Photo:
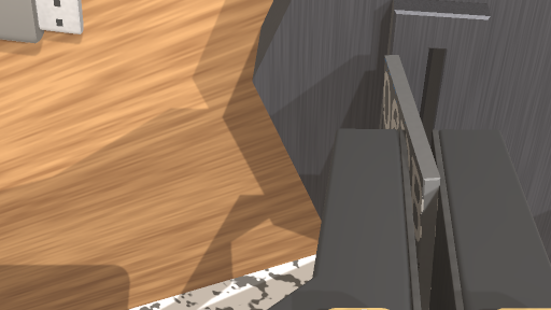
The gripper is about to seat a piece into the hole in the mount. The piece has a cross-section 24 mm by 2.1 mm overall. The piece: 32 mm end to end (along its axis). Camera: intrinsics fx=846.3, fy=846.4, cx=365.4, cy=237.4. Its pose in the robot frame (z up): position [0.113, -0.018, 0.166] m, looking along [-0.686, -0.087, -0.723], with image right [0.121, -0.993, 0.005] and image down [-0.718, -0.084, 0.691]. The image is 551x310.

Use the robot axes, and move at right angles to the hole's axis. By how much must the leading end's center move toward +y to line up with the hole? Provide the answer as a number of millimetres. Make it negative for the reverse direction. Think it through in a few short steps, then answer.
Move to the right ≈ 6.0 mm, along [0.21, -0.98, 0.00]
Move further from the camera ≈ 0.7 mm, along [-0.98, -0.21, 0.00]
y: 6.0 × -0.98 + 0.7 × -0.21 = -6.0 mm
So: -6.0

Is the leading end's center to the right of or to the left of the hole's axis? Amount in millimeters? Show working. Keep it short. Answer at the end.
Leading end at (389, 123), hole at (427, 116)
Gap along the axis ≈ 2.2 mm
Pushed straight in, it lands at (389, 115)
Its miss has a component of 37.9 px to the left
Scale that way ≈ 6.3 px/mm
Offset = 37.9 / 6.3 = 6.0 mm
So: Left, 6.0 mm

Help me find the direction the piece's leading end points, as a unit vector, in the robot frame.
[-0.09, 0.11, -0.99]

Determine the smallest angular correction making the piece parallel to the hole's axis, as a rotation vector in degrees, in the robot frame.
[-7, -5, 0]

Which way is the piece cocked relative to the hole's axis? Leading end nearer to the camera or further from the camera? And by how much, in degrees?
Further, 4°

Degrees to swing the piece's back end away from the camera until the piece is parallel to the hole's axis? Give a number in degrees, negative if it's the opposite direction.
4

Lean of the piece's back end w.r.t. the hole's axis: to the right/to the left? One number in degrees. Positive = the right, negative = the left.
7

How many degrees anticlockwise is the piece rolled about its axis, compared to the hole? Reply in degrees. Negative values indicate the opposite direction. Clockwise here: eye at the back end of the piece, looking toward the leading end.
4

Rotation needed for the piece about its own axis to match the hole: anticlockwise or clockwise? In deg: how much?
Clockwise, 4°

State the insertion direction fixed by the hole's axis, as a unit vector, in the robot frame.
[0.00, 0.00, -1.00]

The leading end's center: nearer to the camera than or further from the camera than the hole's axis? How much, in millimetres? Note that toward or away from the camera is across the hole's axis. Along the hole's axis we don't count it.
Nearer, 0.7 mm
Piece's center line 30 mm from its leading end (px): (423, 245)
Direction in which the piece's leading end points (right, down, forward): [-0.13, -0.63, 0.77]
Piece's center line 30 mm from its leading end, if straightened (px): (395, 259)
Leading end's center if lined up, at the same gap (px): (427, 124)
